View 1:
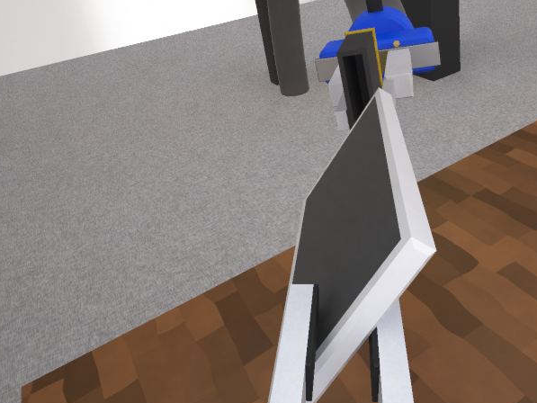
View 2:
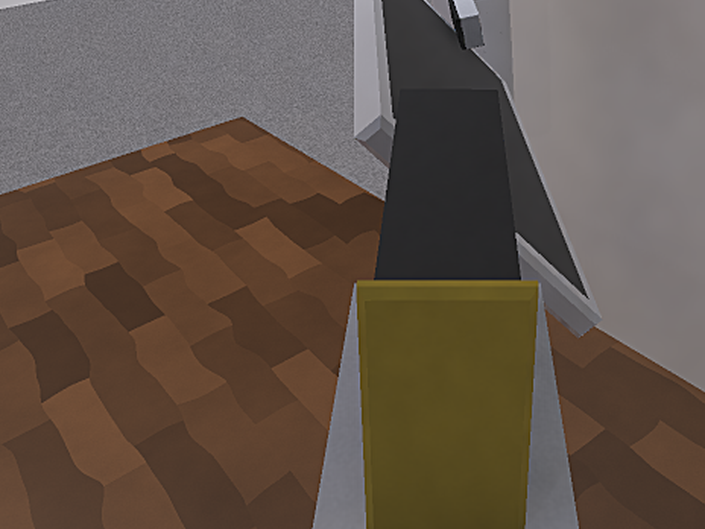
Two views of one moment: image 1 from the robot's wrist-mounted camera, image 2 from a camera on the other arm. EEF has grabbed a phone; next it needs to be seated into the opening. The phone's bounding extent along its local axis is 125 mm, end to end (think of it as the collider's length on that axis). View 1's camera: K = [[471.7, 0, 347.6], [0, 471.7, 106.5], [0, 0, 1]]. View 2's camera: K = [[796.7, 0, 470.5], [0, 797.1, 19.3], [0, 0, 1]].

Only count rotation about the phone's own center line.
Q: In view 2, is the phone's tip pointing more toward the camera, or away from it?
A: Toward
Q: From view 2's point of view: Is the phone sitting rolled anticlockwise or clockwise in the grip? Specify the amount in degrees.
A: Anticlockwise, 31 degrees
